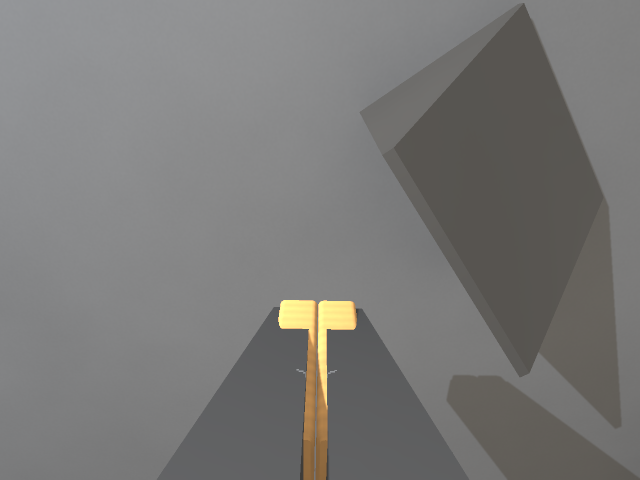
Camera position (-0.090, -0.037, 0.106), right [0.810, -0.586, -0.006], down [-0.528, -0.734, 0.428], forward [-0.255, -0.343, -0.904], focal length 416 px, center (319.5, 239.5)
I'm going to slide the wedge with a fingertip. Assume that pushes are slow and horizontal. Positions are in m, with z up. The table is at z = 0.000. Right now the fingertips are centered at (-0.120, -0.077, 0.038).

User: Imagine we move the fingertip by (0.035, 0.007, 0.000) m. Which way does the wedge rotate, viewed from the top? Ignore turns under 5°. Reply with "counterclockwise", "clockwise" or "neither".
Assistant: clockwise

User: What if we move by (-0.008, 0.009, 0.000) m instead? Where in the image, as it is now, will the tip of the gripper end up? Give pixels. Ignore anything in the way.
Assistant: (256, 313)
